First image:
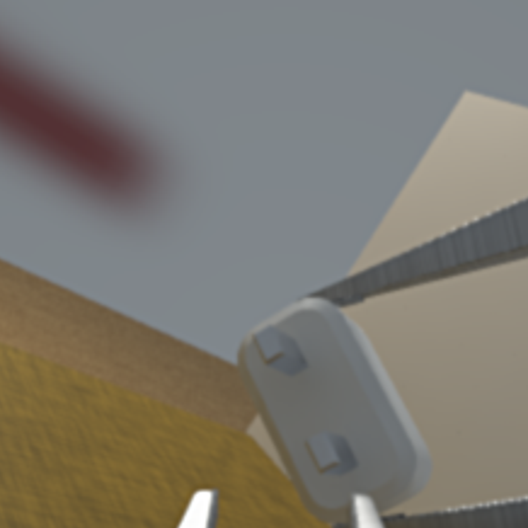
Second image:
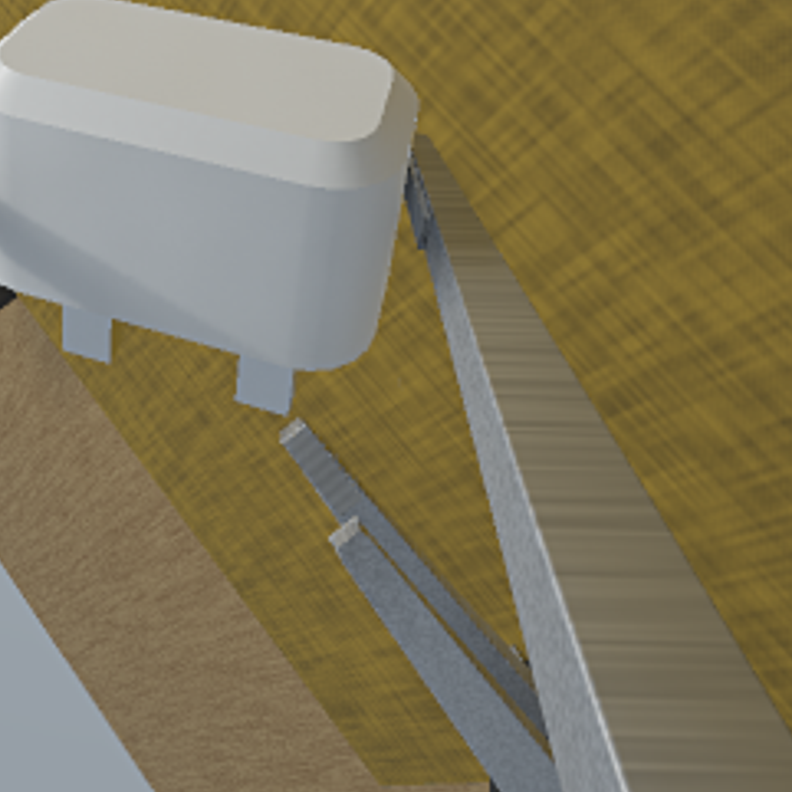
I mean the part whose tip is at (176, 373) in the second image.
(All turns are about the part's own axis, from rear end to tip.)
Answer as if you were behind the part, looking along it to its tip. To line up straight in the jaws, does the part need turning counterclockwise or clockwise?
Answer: counterclockwise
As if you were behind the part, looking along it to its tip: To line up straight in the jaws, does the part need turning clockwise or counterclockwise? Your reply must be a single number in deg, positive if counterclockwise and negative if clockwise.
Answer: 18
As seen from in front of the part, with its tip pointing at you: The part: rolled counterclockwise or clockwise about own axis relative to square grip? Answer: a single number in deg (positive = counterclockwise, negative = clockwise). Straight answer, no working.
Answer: 18
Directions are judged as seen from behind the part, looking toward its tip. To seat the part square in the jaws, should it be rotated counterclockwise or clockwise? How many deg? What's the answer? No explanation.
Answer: counterclockwise, 18°
